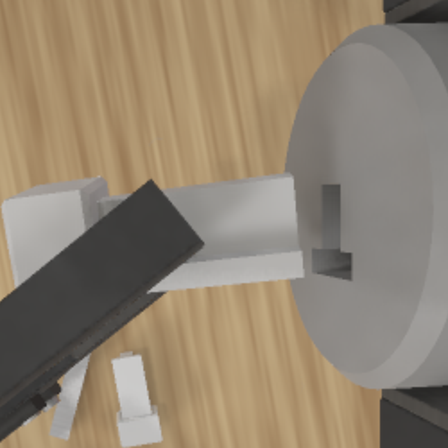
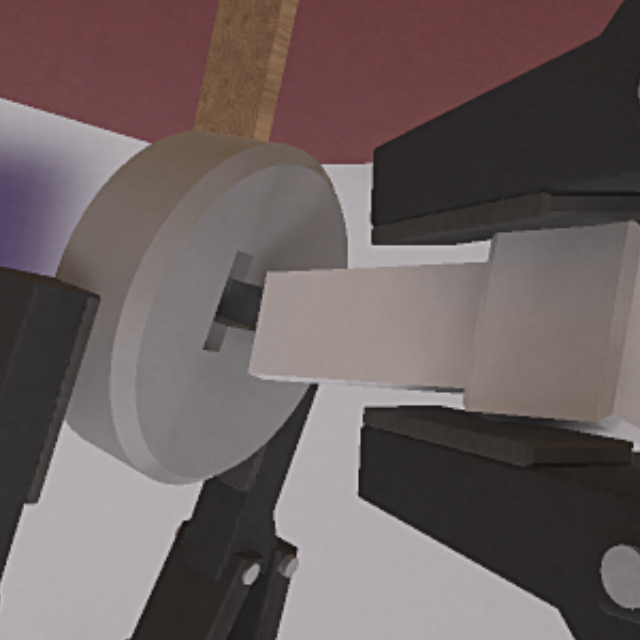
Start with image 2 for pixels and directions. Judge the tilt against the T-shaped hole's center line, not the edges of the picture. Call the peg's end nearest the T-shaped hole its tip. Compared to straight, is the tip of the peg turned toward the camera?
No
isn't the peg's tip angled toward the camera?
no
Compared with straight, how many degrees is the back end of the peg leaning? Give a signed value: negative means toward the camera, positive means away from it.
-6°
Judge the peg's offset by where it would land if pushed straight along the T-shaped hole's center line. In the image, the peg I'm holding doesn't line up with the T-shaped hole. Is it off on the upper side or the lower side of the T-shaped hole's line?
lower
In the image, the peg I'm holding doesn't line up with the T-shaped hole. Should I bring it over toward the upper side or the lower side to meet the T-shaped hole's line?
upper
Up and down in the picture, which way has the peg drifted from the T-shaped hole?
Down
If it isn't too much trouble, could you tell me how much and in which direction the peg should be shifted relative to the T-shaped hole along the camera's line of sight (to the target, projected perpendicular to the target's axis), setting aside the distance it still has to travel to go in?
1.9 mm toward the camera
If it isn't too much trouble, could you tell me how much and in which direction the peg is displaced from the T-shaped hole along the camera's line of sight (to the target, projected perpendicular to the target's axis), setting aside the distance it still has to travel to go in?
1.9 mm away from the camera
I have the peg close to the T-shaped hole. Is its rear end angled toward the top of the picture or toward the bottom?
Top
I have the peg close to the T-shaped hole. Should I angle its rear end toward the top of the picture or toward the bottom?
Bottom
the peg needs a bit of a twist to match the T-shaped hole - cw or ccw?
ccw
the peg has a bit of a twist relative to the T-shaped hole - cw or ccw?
cw
